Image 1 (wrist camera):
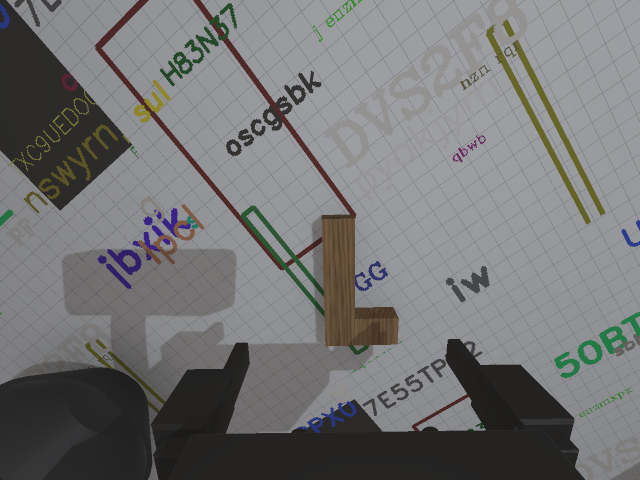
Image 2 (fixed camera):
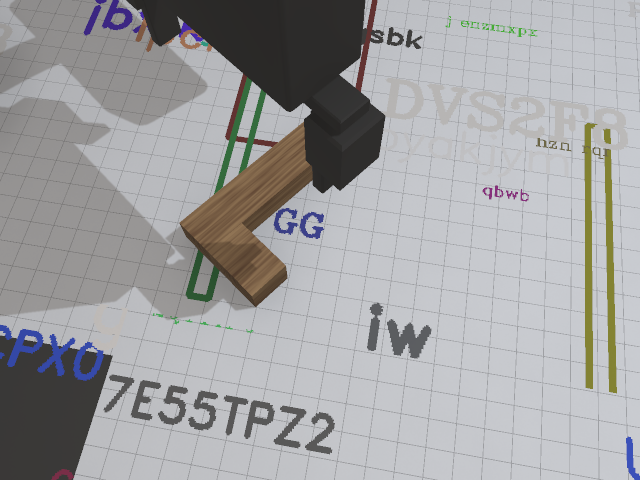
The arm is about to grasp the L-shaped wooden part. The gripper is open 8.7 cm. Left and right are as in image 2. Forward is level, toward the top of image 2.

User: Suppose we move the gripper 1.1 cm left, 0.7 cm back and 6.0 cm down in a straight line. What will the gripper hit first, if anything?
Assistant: Nothing
